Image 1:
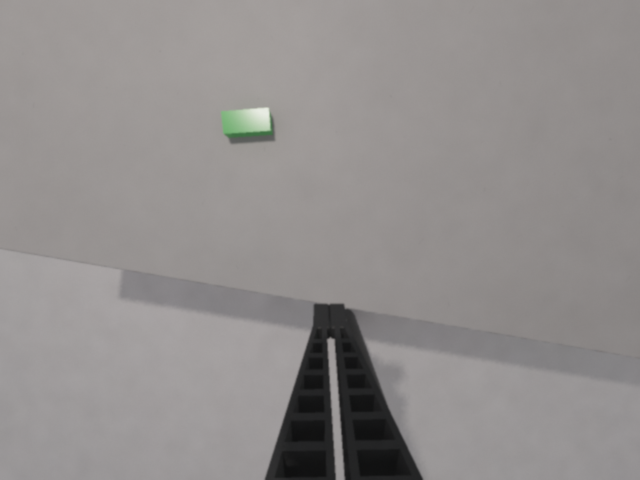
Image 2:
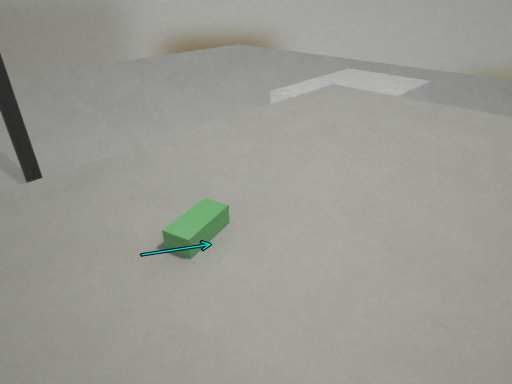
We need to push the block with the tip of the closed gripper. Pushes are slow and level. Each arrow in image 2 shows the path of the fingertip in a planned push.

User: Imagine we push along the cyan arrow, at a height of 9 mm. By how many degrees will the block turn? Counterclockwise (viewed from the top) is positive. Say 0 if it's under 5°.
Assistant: 33
